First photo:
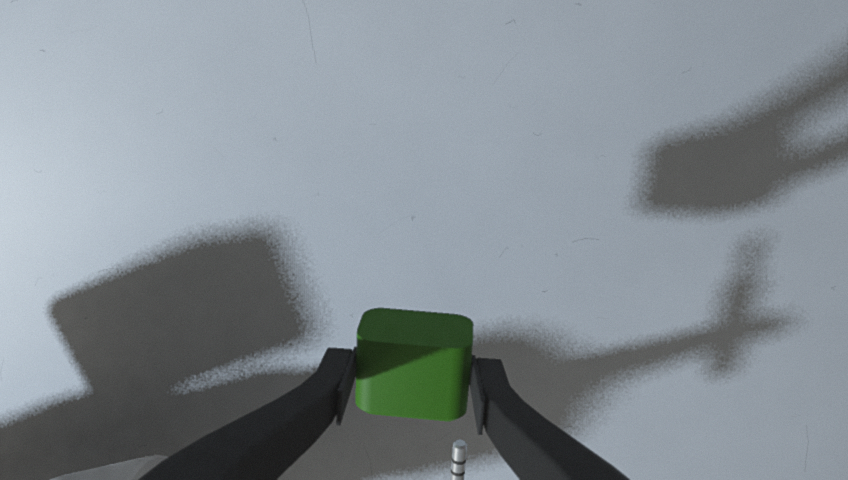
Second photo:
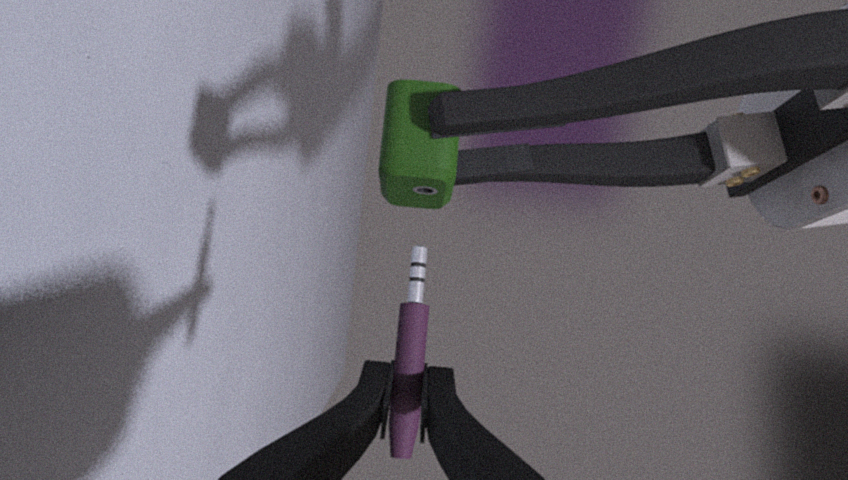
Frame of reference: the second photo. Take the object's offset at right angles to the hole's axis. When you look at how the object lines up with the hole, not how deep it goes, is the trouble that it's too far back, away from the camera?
Yes
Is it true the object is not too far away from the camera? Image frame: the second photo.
No
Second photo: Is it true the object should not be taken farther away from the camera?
Yes
